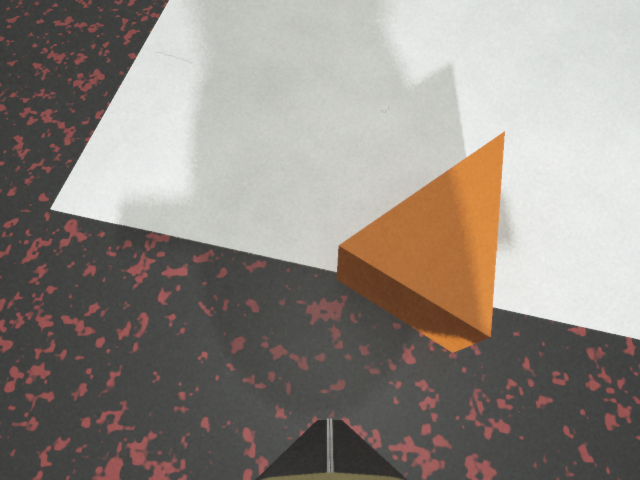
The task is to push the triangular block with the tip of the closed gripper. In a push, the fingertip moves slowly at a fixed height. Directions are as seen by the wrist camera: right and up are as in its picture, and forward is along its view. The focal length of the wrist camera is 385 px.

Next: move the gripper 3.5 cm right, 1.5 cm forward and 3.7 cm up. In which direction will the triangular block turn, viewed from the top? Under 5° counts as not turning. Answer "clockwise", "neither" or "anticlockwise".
anticlockwise

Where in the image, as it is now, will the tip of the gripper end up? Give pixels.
[440, 286]

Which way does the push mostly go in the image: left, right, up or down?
up
